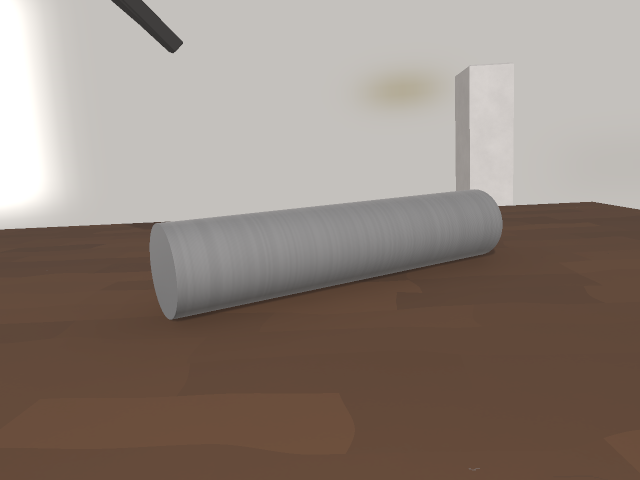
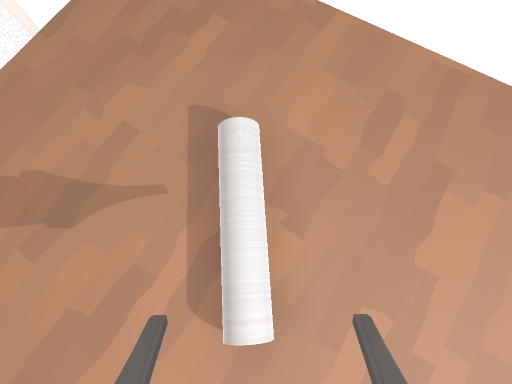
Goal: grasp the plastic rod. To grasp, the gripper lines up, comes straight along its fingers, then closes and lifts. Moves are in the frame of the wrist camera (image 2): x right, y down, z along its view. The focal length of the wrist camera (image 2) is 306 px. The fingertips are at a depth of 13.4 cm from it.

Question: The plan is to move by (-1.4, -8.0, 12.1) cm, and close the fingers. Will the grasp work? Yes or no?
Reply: Yes

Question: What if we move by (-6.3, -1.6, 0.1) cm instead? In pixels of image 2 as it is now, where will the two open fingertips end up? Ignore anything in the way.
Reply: (25, 280) and (207, 279)
